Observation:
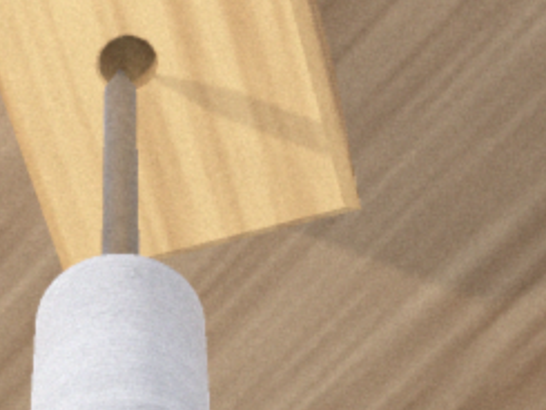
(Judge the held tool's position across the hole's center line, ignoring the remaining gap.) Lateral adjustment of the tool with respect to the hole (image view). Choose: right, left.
Right
